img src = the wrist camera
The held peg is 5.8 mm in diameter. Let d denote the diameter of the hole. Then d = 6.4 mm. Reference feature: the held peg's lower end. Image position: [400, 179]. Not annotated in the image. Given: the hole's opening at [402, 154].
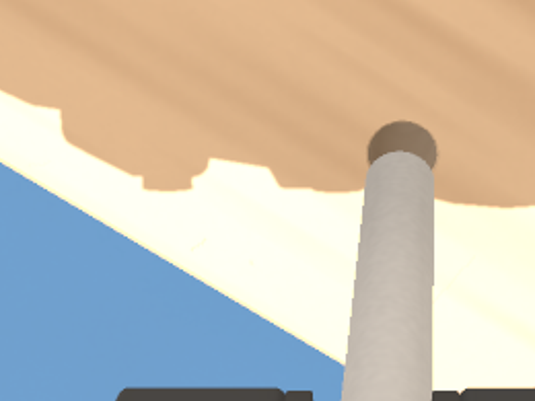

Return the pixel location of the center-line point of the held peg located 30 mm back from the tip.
[387, 389]

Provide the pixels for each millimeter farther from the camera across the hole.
10.0

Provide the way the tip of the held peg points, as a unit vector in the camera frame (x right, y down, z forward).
[0.05, -0.34, 0.94]

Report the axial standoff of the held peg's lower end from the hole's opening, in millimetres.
10 mm

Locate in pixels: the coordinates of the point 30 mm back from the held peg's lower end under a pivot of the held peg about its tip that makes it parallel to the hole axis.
[402, 371]

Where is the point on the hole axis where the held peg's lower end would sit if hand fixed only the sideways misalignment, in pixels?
[403, 202]

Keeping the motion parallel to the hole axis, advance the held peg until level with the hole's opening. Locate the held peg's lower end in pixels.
[399, 133]

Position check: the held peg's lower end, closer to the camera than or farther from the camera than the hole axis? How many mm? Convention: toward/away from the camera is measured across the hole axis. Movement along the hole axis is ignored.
Closer, 2 mm

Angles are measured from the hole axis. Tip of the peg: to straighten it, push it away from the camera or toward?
Away

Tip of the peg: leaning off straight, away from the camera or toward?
Toward

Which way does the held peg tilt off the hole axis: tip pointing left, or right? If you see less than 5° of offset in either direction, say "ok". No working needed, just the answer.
ok

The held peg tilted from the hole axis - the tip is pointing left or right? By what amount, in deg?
Right, 1.9°
